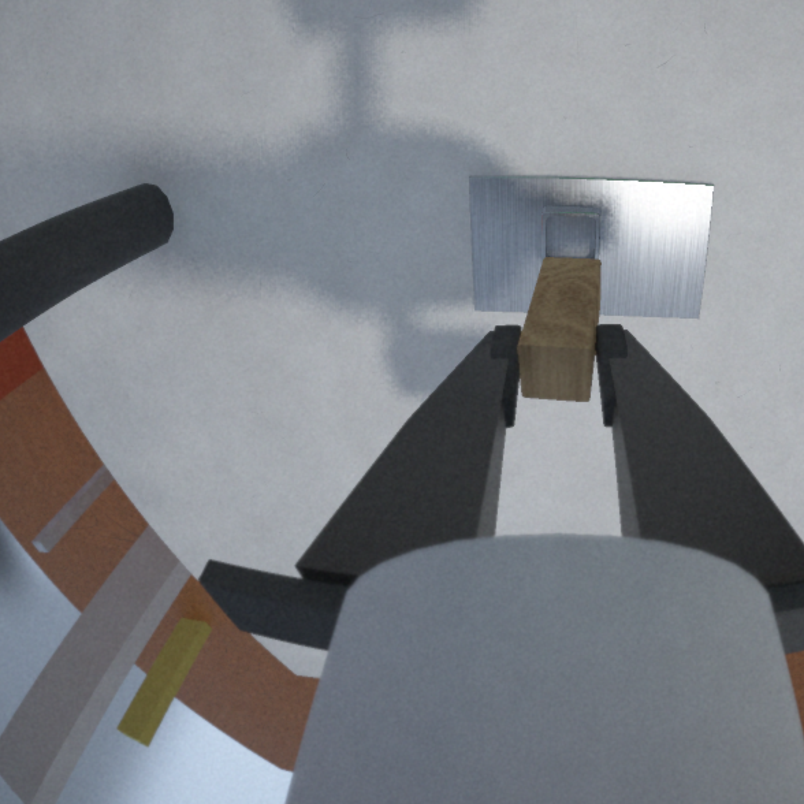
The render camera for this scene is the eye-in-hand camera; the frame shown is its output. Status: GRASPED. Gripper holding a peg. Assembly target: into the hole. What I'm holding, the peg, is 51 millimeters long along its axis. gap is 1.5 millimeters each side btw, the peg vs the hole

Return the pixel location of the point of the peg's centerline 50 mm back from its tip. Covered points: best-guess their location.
(555, 372)
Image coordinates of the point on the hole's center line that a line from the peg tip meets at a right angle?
(568, 284)
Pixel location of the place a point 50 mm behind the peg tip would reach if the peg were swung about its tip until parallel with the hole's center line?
(570, 344)
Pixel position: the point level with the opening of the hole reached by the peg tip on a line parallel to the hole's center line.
(573, 239)
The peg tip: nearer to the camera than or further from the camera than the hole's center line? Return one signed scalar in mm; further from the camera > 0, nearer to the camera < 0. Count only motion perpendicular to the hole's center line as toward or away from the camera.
-0.7
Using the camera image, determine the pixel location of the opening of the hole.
(570, 240)
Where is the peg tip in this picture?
(572, 282)
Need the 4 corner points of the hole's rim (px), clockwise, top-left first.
(545, 215), (596, 217), (594, 265), (545, 263)
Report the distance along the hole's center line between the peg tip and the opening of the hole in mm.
60.3 mm
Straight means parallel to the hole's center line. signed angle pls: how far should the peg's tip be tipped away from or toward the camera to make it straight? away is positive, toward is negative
+12°
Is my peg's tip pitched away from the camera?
No.
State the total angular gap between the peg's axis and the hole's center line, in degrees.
13 deg
